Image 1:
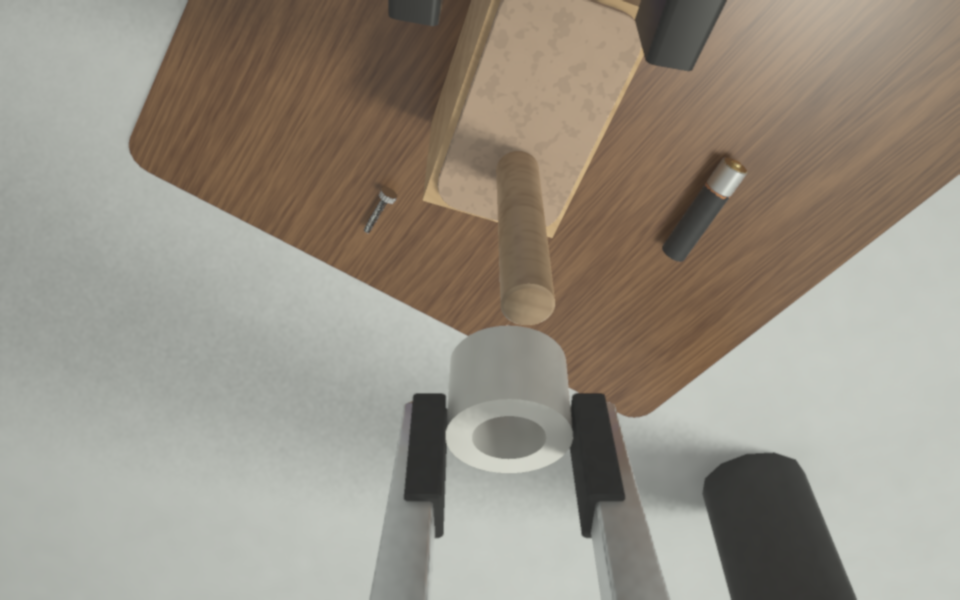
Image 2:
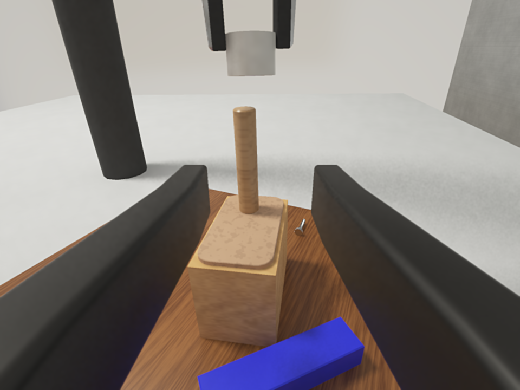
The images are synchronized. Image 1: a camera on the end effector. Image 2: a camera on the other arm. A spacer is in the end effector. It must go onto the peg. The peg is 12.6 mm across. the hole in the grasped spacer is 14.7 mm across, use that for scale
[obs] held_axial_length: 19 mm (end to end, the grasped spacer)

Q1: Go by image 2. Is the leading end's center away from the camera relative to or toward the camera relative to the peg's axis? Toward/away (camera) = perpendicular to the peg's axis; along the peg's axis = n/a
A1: Away
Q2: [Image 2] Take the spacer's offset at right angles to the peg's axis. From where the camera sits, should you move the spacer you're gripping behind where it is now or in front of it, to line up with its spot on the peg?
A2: In front
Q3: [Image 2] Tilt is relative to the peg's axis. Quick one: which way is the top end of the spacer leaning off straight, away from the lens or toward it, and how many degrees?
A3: Away from the lens, 4°
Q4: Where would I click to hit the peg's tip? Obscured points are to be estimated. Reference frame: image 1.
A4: (527,307)
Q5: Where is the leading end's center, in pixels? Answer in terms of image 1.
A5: (507,364)
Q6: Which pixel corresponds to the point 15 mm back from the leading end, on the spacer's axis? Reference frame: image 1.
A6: (508,421)
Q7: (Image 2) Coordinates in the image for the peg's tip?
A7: (244,108)
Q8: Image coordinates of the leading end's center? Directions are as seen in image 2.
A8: (251,75)
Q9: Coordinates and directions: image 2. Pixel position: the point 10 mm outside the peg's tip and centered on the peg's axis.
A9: (243,88)
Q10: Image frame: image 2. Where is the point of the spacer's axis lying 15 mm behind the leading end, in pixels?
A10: (250,43)
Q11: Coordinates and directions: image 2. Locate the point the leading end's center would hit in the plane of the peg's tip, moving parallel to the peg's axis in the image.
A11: (252,106)
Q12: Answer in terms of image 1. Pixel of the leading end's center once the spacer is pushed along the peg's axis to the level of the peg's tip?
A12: (505,316)
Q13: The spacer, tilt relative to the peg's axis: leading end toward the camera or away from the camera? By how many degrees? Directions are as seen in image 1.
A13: Toward, 4°
